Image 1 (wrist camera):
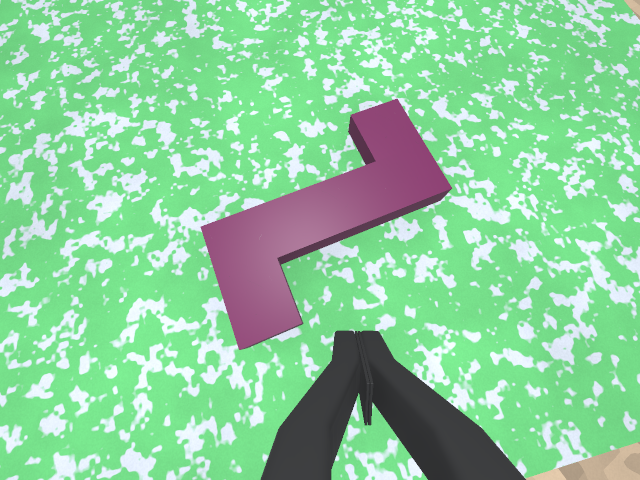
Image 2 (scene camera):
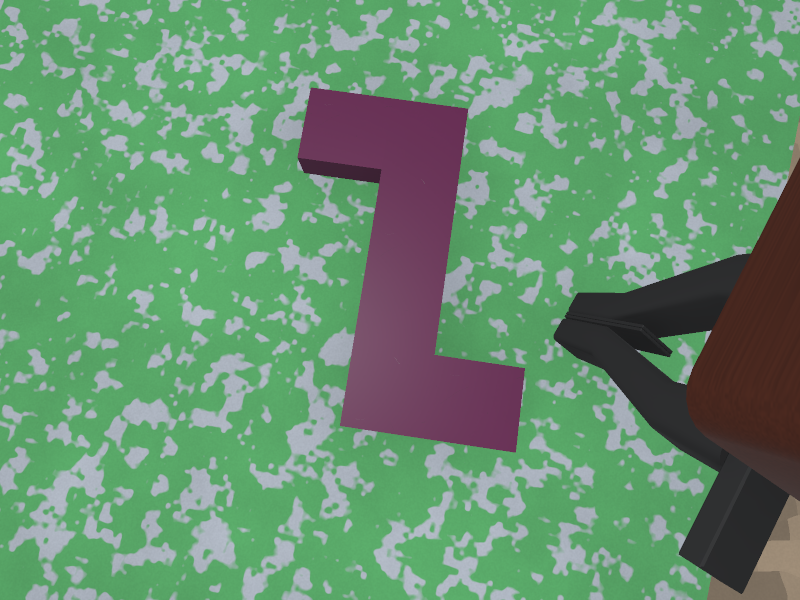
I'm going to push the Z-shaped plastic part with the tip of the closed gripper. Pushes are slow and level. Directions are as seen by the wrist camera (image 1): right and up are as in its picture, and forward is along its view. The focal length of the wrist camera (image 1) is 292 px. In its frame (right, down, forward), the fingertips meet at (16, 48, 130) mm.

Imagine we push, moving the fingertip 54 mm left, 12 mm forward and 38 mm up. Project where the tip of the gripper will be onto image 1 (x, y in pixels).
(241, 259)

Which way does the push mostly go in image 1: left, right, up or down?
left

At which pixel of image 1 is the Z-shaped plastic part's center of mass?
(328, 212)

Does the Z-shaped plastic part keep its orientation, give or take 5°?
No.
